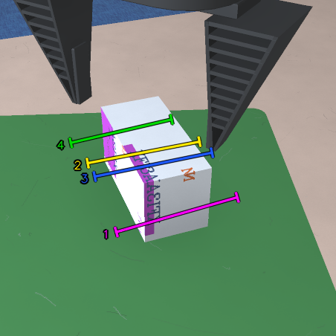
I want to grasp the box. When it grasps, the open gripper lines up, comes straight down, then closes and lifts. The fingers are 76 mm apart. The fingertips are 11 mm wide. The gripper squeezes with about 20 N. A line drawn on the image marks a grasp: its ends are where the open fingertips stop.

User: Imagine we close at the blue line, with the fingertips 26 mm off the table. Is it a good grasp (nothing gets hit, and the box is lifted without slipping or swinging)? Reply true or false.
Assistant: true
